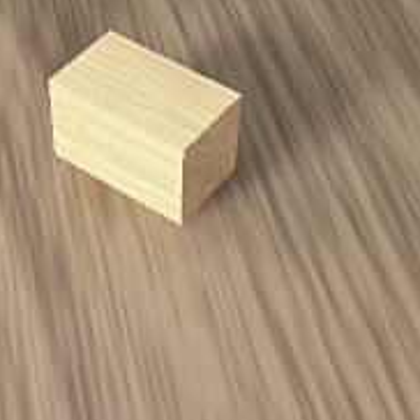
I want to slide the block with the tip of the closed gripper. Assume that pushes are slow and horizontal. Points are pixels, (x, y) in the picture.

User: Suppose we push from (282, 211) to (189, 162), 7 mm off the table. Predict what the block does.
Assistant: It slides along with almost no turn.
